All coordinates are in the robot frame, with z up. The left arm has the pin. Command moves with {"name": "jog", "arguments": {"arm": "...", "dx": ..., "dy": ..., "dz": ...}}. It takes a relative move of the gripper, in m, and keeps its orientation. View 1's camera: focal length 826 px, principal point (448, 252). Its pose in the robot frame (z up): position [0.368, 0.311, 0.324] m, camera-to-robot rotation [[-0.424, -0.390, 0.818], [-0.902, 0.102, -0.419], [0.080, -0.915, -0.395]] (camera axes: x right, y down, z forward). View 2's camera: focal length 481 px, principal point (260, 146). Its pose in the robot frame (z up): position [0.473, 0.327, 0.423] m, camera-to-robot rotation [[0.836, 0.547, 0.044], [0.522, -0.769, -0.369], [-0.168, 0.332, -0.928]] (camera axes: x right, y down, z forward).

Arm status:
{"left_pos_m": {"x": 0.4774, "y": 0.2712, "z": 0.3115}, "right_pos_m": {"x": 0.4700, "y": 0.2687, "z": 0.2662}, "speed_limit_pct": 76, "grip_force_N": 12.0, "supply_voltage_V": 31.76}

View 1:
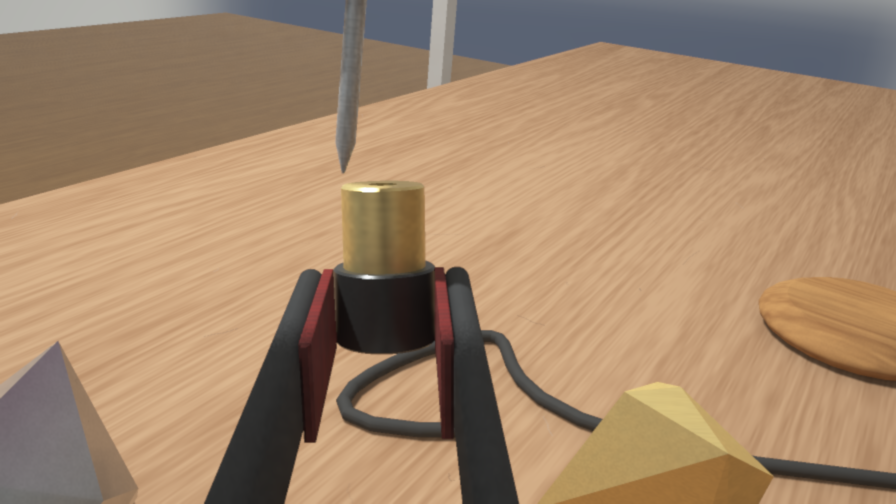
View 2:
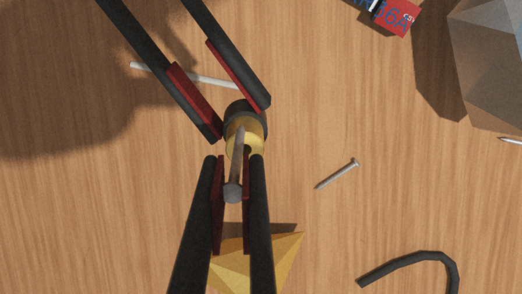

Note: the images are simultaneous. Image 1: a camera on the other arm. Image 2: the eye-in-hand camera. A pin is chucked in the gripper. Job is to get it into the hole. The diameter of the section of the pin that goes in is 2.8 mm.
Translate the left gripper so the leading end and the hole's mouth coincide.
{"name": "jog", "arguments": {"arm": "left", "dx": 0.0052, "dy": -0.0080, "dz": -0.0039}}
